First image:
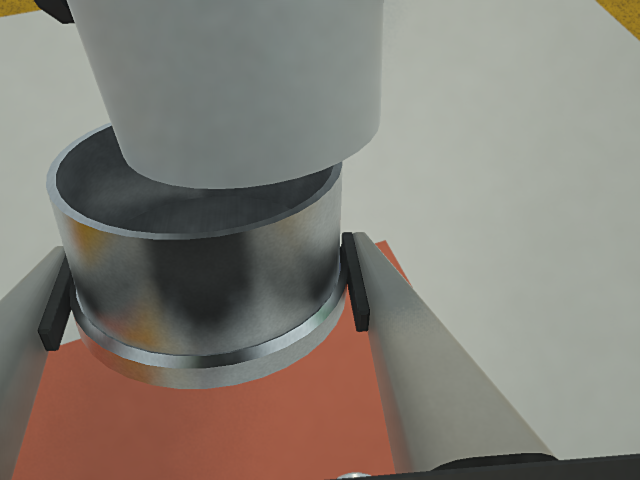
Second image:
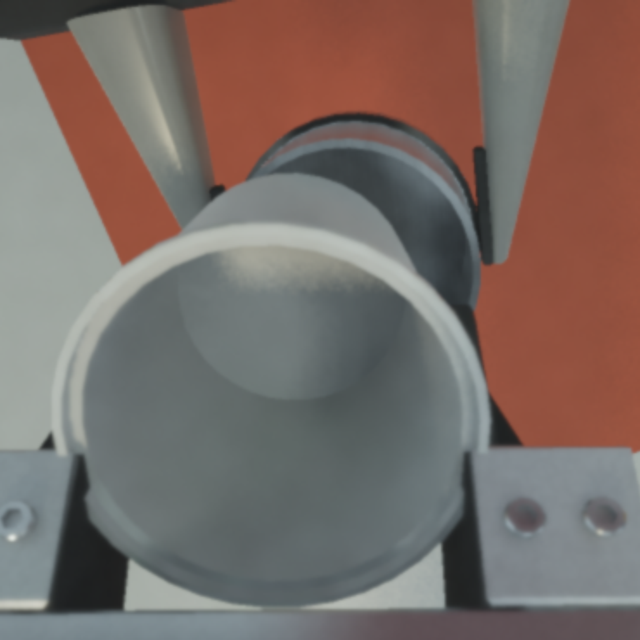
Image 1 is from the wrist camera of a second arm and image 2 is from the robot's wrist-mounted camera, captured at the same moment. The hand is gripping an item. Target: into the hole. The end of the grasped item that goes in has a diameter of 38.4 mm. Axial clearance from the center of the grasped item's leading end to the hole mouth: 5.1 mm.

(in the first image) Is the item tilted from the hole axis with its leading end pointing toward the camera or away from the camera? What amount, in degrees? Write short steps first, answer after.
If it were straight, the item would be seen about 66° from end-on
It's seen about 67° from end-on
Its rear end leans 67 - 66 = 1° away from the camera, so its leading end points toward the camera
Answer: Toward, 1 degree

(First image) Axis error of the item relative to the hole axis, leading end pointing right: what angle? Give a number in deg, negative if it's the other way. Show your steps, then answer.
Leading end at (252, 125)
10 mm back along its center line: (241, 59)
If it were straight, that would be at (248, 58)
The difference has a component of 6.5 px left
At about 7.14 px/mm, that's 6.5 / 7.14 = 0.9 mm
Its rear end leans asin(0.9 / 10) = 5° that way, so its leading end points right
Answer: +5
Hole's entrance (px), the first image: (199, 158)
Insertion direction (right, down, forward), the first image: [-0.01, 0.82, 0.57]
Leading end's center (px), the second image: (292, 296)
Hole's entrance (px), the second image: (346, 279)
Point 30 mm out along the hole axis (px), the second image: (328, 348)
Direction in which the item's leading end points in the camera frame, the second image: [0.00, -0.46, 0.89]
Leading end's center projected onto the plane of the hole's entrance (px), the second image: (296, 286)
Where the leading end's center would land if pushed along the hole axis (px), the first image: (254, 155)

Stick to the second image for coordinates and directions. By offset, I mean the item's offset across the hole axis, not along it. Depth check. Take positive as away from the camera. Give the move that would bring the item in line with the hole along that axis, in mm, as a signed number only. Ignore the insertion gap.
-4.1

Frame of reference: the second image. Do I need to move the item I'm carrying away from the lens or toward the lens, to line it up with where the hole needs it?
I need to move it toward the lens.
